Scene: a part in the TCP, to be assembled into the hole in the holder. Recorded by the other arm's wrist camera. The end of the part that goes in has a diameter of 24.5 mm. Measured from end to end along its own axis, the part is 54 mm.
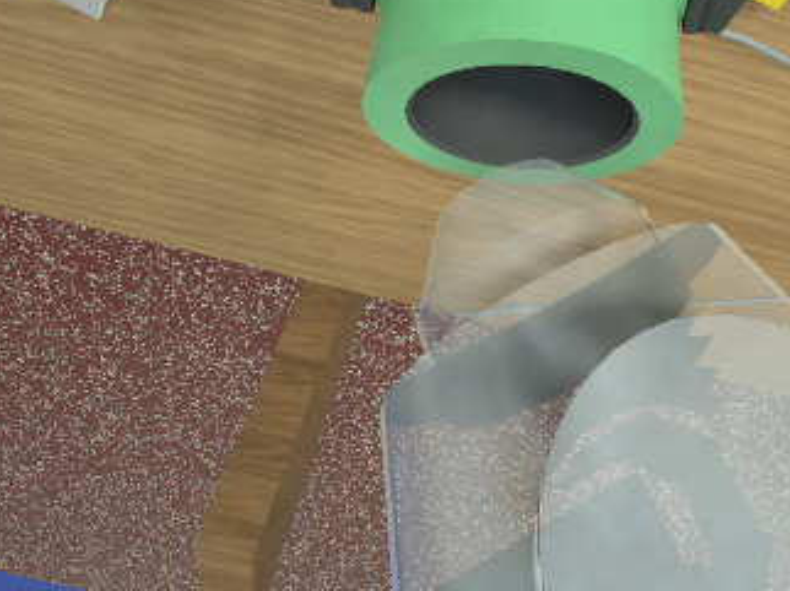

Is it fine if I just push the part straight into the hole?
Not yet. Swing the part's rear end 28° left and 5° farther from the camera, pivoting on its tip. Shift the part 2 mm right and 2 mm farther from the camera. Then slide it straight in.
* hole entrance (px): (522, 123)
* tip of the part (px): (501, 198)
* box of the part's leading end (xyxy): [437, 158, 561, 236]
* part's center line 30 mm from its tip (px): (647, 509)
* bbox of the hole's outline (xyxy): [411, 67, 633, 167]
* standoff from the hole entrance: 10 mm
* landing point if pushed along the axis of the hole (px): (507, 114)
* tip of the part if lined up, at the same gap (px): (517, 206)
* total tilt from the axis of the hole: 28°
